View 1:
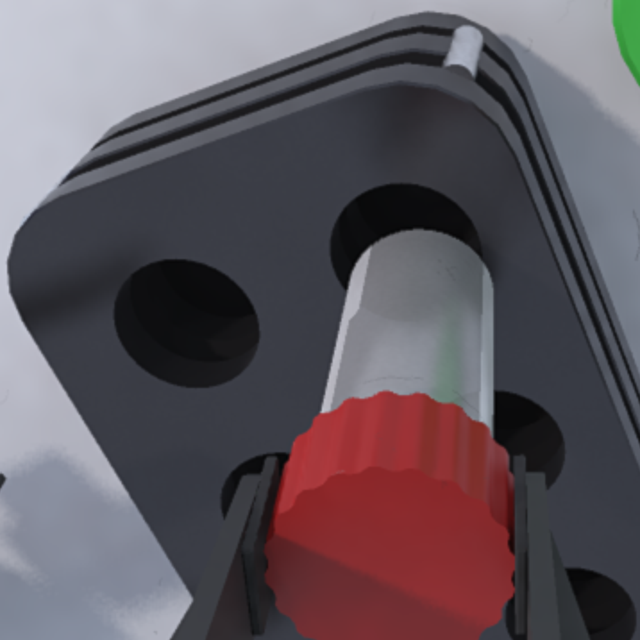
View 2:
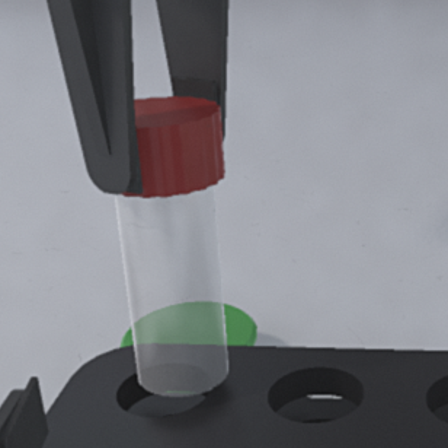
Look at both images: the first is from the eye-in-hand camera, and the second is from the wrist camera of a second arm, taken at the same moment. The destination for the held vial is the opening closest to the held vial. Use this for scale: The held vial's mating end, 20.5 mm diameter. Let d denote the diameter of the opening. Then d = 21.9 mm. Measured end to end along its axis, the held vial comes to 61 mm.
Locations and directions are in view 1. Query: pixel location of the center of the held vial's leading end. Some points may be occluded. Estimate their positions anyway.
[421, 292]

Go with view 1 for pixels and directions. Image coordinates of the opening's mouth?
[405, 254]

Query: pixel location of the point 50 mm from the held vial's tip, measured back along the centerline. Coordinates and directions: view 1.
[397, 504]

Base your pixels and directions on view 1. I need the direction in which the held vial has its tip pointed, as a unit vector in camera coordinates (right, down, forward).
[0.00, -0.48, 0.88]

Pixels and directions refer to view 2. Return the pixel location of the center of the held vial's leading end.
[184, 376]

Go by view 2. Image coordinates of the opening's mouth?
[164, 388]

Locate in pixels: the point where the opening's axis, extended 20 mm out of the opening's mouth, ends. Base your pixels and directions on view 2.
[151, 313]

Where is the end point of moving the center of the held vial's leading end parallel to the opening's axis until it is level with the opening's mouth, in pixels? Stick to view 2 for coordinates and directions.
[186, 387]

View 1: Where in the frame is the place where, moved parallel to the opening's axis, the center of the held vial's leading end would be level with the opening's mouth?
[424, 282]

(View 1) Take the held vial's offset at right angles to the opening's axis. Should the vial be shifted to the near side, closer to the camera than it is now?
Yes

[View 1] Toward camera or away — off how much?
3.6 mm away from the camera.

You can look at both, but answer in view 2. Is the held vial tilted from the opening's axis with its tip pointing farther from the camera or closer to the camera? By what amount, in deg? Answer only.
Closer, 2°
